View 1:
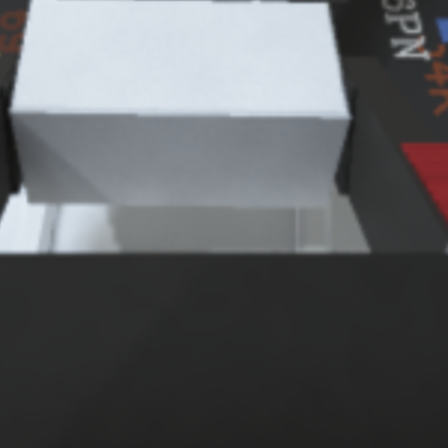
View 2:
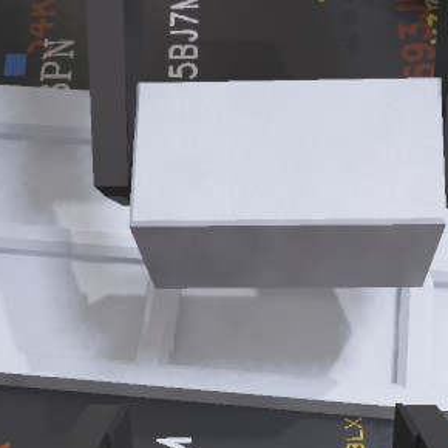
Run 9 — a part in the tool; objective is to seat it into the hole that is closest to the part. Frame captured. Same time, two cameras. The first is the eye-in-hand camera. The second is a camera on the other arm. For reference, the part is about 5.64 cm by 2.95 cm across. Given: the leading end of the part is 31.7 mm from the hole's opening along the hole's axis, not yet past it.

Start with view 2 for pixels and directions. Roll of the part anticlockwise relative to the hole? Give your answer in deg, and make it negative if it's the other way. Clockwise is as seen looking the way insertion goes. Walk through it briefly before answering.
Across its lower end, its midline runs from (162,227) to (416,225)
Matched to the hole, that would run from (163,217) to (416,234)
So it's rolled about 5° anticlockwise
=> 5
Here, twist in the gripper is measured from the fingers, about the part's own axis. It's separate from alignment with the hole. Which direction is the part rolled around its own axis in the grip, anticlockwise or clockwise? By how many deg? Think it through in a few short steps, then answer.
Across its lower end, its midline runs from (162,227) to (416,225)
Square in the fingers, that would run from (162,226) to (416,225)
So it's rolled about 0°
=> 0°
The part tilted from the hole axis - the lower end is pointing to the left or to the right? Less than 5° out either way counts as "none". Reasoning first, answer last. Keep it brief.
Lower end at (288,226)
20 mm back along its center line: (287,171)
If it were straight, that would be at (289,158)
The difference has a component of 2.2 px to the left
At about 5.25 px/mm, that's 2.2 / 5.25 = 0.4 mm
Its tail end leans asin(0.4 / 20) = 1° that way, so its lower end points to the right
=> none
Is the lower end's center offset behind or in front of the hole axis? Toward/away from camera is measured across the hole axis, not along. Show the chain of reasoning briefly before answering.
View 2: lower end at (288,226), hole at (287,316)
View 1: lower end at (177,148), hole at (175,208)
Let g be the gap along the axis, d the offset away from view 2's camera, and s the offset to the right in view 2
s ≈ -0.3 mm
In view 2 it looks 19.2 mm out along the axis: 0.52 g + 0.85 d = 19.2
In view 1 it looks 11.9 mm out along the axis: 0.46 g - 0.89 d + 0.01 s = 11.9
Solving: g = 31.9 mm, d = 3.1 mm
=> Behind
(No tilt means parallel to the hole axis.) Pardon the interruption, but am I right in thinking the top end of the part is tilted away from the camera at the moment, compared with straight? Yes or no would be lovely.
No
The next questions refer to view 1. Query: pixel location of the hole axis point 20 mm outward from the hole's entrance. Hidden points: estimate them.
(176,165)
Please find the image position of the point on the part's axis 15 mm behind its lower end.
(179,97)
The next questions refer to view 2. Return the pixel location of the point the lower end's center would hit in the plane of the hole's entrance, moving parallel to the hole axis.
(286,305)
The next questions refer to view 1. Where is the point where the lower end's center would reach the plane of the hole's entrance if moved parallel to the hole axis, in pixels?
(176,220)
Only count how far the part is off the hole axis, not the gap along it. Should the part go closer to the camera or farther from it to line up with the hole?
Farther
